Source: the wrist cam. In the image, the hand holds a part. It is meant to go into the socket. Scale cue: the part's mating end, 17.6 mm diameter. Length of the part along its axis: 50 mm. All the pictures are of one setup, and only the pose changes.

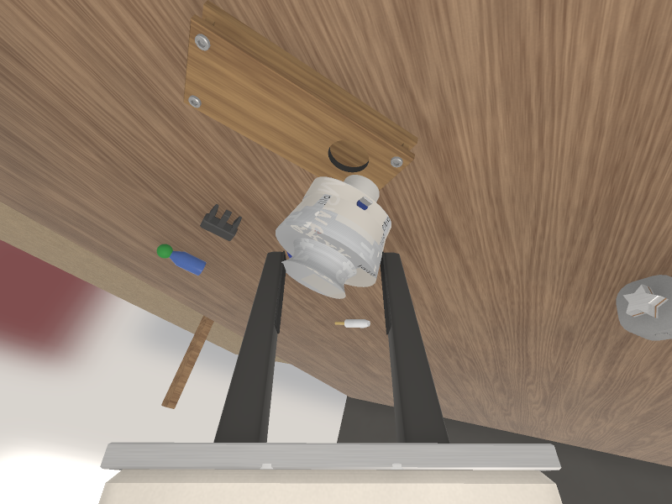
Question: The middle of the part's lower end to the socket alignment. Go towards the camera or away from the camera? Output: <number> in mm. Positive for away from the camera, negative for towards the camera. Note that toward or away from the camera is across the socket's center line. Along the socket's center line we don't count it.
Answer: -2
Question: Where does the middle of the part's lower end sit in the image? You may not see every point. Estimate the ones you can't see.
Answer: [362, 187]
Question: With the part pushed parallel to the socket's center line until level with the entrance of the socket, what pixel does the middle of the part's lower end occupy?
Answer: [368, 165]
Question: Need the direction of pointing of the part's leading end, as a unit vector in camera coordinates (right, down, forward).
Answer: [0.43, -0.83, 0.36]
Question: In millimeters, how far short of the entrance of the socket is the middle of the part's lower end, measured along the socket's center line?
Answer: 14 mm

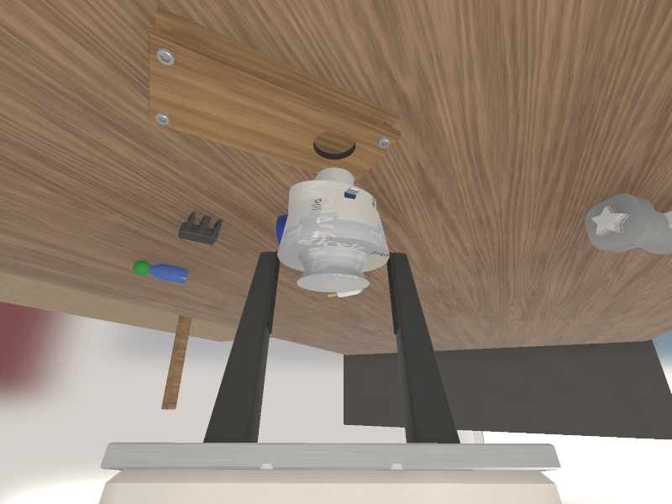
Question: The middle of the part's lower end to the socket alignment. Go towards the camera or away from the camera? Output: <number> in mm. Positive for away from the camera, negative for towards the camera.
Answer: -3
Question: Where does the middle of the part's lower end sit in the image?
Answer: [334, 178]
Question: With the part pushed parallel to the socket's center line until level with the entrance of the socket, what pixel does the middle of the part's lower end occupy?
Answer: [334, 150]
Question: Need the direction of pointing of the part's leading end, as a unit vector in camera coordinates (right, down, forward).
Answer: [0.01, -0.94, 0.35]
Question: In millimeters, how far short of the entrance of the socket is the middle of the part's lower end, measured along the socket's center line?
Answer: 16 mm

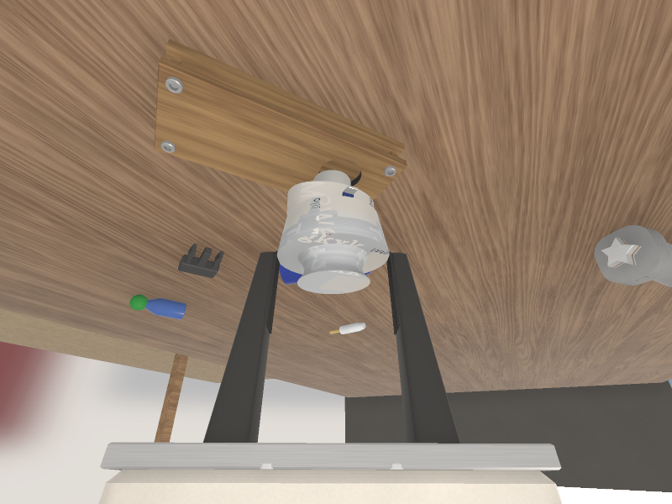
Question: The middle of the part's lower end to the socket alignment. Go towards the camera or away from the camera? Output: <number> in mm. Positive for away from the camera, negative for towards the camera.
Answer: -2
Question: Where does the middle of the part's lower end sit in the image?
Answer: [331, 181]
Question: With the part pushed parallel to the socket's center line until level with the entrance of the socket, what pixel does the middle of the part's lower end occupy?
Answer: [331, 177]
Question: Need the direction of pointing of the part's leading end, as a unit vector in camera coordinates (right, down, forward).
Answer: [-0.02, -0.91, 0.41]
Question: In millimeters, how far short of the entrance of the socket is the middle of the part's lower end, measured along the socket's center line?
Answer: 3 mm

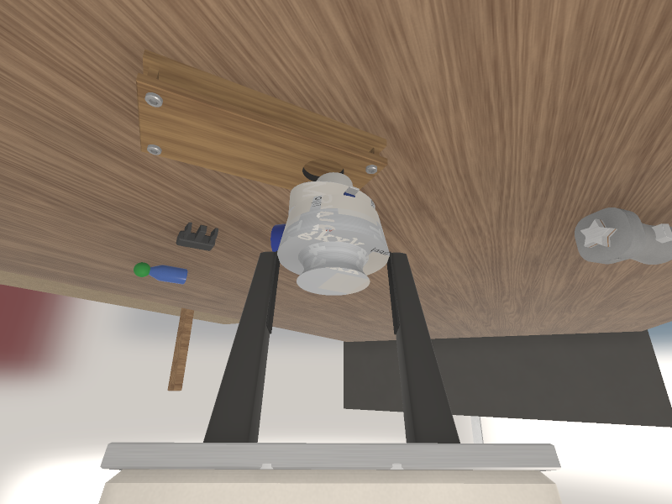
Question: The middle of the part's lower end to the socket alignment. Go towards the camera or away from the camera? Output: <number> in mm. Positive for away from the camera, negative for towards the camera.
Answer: 0
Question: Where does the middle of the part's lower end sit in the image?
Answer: [333, 184]
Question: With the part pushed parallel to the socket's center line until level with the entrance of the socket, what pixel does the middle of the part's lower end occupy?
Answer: [334, 171]
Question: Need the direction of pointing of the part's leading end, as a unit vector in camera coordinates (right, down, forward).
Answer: [0.00, -0.89, 0.46]
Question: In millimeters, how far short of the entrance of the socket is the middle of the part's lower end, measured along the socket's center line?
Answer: 7 mm

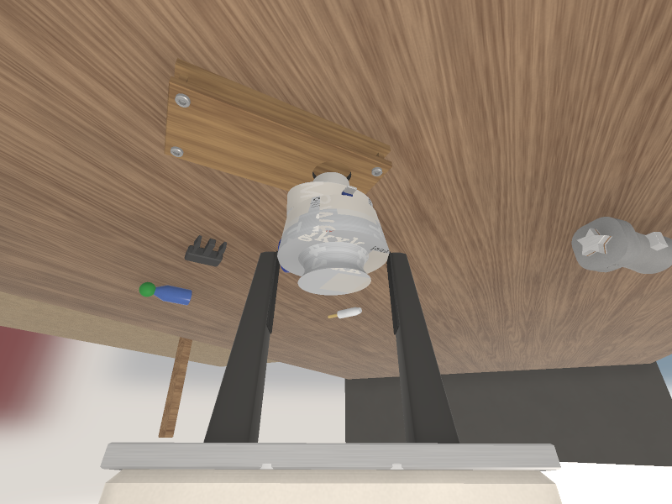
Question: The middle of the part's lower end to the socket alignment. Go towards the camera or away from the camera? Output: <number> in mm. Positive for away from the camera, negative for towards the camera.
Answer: 9
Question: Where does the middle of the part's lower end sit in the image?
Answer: [330, 183]
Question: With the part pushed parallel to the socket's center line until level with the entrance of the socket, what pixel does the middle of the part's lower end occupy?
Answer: [330, 162]
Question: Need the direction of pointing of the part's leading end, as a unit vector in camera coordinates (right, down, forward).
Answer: [-0.04, -0.89, 0.45]
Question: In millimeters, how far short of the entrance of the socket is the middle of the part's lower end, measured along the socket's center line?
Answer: 13 mm

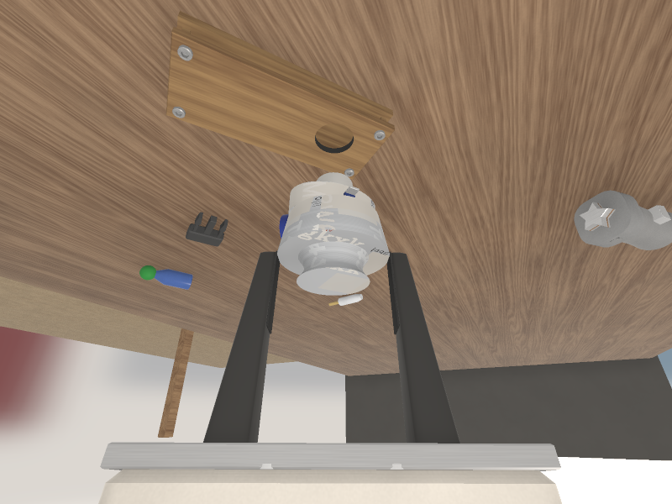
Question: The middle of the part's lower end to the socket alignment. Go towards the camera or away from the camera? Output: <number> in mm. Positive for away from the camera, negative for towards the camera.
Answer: 0
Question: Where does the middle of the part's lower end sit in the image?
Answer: [333, 184]
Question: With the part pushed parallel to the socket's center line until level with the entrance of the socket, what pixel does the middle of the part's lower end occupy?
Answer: [334, 139]
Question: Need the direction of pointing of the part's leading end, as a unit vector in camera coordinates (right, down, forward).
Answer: [0.00, -0.89, 0.46]
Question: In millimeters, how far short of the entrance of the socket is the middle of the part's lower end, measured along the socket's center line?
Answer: 29 mm

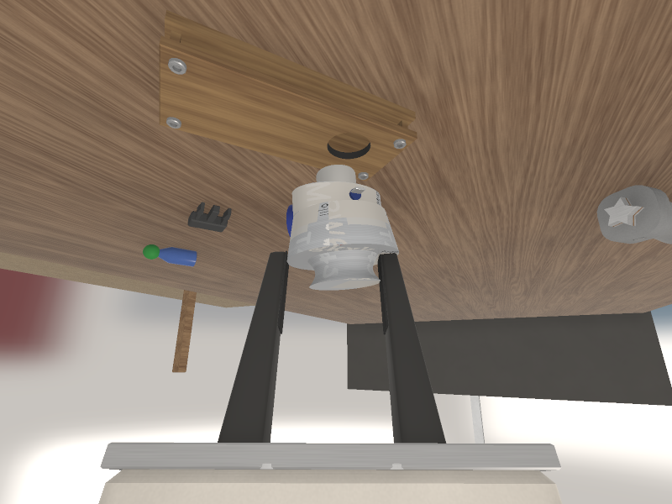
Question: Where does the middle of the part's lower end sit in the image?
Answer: [335, 174]
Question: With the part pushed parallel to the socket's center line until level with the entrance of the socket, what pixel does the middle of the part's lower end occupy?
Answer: [335, 146]
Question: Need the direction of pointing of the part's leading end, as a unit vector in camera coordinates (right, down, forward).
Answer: [-0.08, -0.97, 0.25]
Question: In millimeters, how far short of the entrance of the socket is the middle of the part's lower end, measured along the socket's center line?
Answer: 14 mm

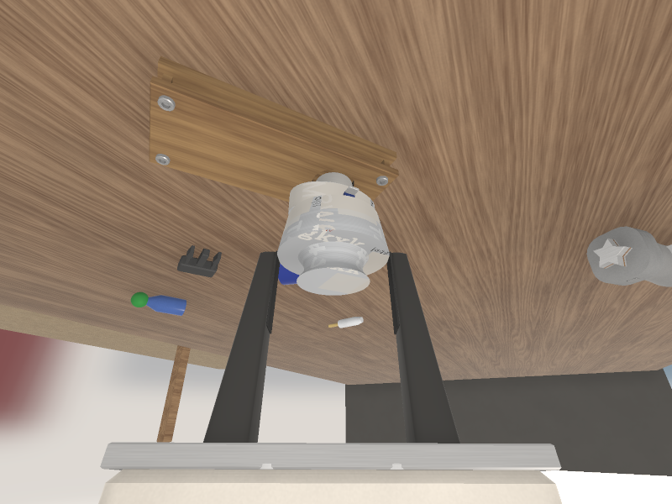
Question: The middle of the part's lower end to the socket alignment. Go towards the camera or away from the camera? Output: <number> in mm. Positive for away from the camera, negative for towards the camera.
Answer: 0
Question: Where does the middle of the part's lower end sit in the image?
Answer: [333, 184]
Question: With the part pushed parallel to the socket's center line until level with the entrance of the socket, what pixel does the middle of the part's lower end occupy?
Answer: [333, 183]
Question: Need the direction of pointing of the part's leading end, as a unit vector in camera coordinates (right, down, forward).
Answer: [0.00, -0.89, 0.46]
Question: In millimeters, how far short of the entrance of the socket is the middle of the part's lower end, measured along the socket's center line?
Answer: 0 mm
